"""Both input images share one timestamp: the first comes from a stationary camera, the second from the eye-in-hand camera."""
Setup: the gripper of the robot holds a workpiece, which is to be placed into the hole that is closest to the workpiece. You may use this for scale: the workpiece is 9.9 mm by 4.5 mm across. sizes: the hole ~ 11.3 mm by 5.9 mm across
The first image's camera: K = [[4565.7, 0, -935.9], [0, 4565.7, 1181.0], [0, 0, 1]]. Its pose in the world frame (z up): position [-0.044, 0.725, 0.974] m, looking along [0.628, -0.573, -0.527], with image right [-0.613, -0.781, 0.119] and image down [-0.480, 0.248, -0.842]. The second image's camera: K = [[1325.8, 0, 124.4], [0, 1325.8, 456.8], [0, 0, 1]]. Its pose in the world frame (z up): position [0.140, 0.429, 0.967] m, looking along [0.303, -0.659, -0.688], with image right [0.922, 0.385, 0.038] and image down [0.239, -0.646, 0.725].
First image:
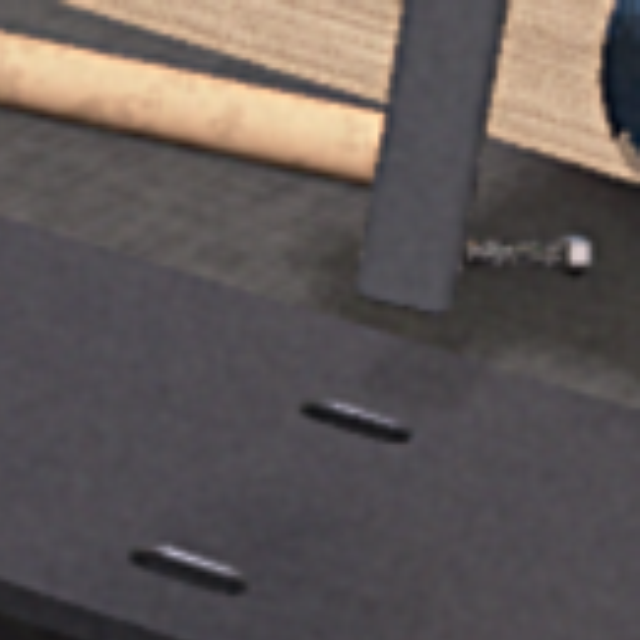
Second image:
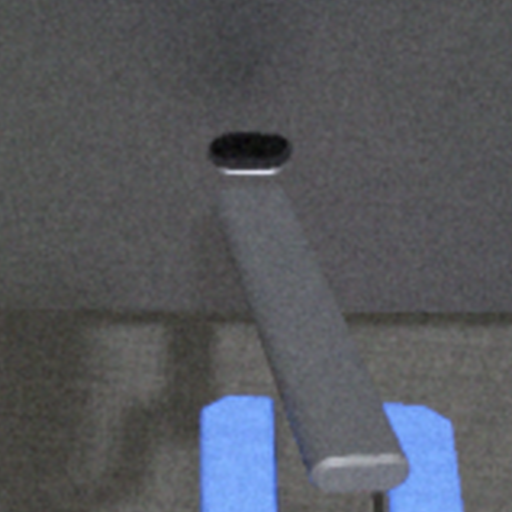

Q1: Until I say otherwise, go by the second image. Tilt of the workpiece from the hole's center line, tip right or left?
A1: left
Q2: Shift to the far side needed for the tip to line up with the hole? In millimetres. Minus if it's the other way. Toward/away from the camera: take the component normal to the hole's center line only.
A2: 2.1
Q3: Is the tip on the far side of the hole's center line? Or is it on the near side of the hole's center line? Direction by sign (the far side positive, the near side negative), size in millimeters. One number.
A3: -2.1
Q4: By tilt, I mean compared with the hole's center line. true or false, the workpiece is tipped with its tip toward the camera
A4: false
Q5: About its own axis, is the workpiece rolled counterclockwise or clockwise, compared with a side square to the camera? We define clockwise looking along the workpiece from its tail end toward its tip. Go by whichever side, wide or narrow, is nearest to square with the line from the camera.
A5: clockwise
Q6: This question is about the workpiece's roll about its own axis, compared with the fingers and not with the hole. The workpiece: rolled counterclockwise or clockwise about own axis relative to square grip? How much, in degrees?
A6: 1 degree counterclockwise
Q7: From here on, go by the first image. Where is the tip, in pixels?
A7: (404, 300)
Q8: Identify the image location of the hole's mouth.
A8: (356, 421)
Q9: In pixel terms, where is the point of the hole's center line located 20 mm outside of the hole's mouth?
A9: (410, 232)
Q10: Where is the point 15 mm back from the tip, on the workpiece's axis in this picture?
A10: (428, 158)
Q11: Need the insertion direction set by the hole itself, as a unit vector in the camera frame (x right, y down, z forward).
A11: [-0.12, 0.84, 0.53]
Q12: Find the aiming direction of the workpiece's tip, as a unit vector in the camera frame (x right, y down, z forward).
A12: [0.02, 0.80, 0.60]
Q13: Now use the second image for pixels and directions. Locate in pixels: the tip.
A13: (250, 202)
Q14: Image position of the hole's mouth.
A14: (250, 153)
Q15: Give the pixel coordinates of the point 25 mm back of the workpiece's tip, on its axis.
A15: (291, 303)
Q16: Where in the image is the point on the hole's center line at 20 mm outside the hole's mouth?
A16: (266, 242)
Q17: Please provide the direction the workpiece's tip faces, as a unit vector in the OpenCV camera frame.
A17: [-0.11, -0.61, 0.78]
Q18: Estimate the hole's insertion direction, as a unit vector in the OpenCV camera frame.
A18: [-0.04, -0.72, 0.69]
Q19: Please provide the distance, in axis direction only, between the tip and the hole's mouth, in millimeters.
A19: 13.8
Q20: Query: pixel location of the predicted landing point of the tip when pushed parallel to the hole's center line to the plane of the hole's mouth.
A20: (239, 141)
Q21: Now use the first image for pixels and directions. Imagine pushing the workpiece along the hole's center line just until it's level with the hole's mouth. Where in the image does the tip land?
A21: (366, 431)
